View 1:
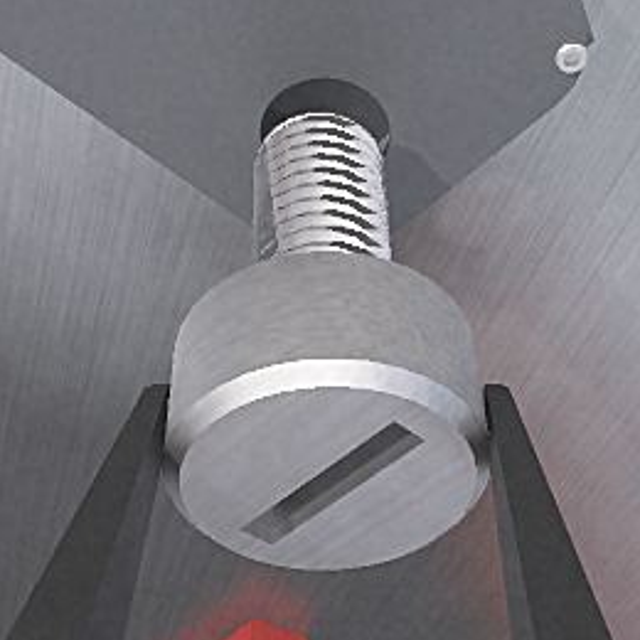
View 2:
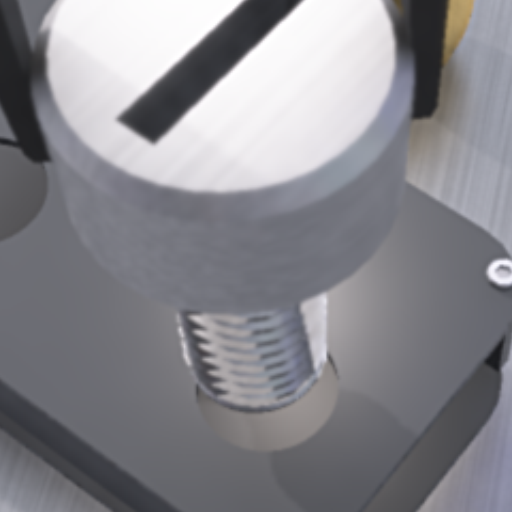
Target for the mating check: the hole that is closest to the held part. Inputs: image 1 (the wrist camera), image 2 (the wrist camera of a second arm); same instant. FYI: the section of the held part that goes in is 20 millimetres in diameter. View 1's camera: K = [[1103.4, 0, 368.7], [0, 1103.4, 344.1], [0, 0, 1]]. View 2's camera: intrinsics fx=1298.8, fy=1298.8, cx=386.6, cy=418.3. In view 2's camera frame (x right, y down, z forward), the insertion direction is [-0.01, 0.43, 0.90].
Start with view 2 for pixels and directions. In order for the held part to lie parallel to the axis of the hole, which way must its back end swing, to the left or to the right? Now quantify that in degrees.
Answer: left, 2°
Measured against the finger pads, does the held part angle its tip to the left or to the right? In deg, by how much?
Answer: left, 3°
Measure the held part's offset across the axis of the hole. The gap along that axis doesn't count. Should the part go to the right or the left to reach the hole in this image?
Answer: The right
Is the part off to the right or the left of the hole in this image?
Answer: The left
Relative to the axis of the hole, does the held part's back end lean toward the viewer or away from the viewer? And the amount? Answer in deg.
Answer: 0°
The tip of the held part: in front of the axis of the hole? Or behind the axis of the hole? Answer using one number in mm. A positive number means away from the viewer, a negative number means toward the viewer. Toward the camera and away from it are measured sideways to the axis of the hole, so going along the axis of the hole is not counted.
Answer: 0.9
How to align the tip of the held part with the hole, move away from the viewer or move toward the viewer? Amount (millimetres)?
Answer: toward, 0.9 mm
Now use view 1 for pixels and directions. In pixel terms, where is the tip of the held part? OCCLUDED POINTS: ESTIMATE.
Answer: (319, 162)
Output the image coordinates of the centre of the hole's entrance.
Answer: (325, 135)
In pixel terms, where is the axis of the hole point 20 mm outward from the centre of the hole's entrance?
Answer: (324, 212)
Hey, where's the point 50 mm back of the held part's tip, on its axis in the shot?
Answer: (326, 403)
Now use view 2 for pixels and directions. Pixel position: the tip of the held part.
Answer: (256, 353)
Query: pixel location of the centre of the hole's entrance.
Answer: (267, 386)
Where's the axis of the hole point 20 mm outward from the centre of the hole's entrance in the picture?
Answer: (256, 318)
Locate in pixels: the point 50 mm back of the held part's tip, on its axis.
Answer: (231, 130)
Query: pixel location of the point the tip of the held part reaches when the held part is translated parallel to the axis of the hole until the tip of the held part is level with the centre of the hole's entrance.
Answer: (261, 381)
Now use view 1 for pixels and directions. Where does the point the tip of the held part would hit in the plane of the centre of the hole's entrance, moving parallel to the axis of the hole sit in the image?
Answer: (320, 130)
